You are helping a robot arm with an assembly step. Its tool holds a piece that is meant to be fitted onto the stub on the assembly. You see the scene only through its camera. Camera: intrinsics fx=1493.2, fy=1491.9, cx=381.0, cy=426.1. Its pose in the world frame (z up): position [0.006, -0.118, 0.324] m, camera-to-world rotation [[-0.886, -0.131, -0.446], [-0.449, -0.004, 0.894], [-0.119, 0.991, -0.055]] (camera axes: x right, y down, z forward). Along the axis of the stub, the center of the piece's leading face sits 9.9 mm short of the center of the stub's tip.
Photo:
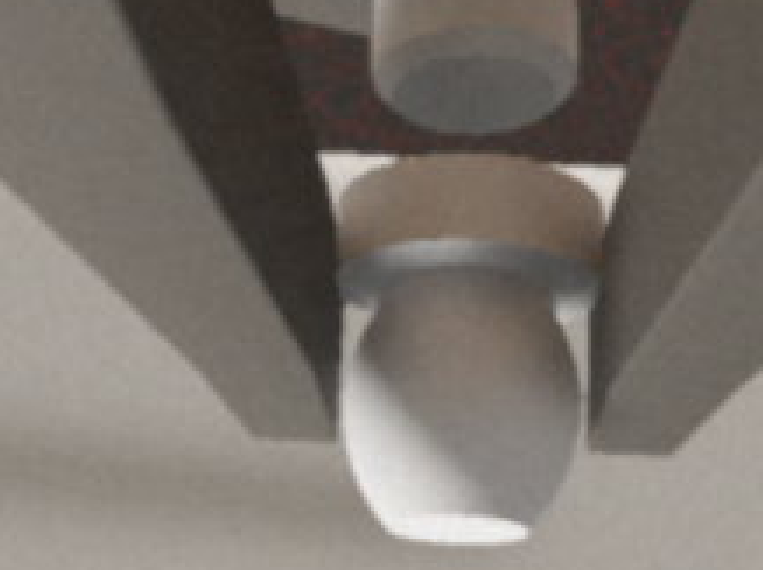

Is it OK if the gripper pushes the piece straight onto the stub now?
No. Tilt the piece's rear end 3° right, pivoting on its leading end. Move the piece 6.0 mm towards the camera. Then push it straight on.

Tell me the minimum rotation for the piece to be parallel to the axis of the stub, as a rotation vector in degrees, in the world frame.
[2, -2, 0]

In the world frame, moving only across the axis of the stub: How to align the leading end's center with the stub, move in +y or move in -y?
-y

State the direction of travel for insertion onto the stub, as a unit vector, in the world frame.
[0.00, 0.23, -0.97]
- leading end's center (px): (471, 208)
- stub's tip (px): (475, 96)
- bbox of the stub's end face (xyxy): [392, 54, 558, 134]
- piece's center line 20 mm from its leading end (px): (463, 389)
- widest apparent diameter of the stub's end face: 166 px
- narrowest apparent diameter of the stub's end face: 79 px
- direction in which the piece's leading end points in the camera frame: [0.05, -0.97, 0.25]
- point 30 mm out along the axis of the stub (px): (477, 371)
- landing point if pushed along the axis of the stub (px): (470, 123)
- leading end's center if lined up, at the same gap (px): (475, 184)
